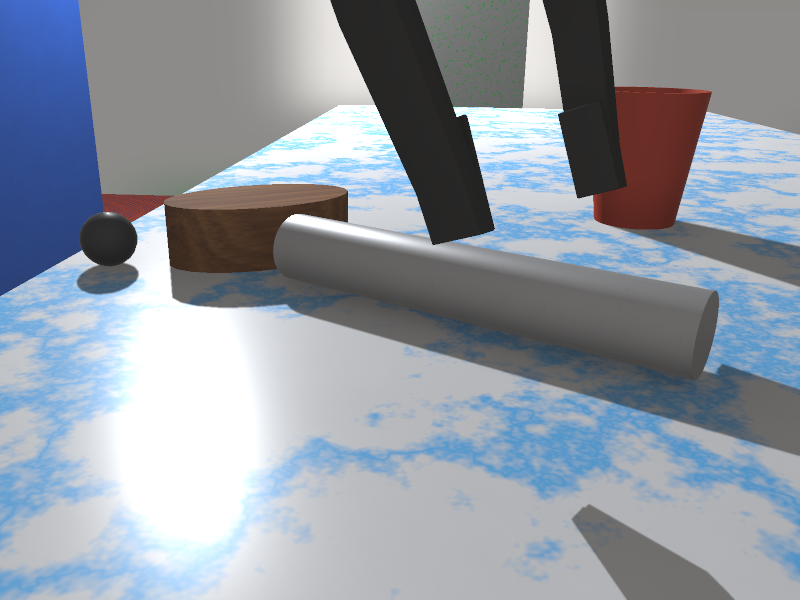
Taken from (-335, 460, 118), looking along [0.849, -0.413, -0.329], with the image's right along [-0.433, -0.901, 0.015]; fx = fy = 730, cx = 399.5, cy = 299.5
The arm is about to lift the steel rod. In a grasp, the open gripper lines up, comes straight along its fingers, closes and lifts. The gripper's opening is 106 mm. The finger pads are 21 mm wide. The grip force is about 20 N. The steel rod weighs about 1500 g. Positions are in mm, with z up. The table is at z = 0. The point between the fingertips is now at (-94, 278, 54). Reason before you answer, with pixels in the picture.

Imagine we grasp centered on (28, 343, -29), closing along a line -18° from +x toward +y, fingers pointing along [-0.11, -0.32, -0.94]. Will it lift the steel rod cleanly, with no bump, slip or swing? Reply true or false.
Open fingertips: (302, 295) and (303, 365)
Their height above the table: -29 mm
Way in: a finger hits the oval block at (241, 191).
Answer: false
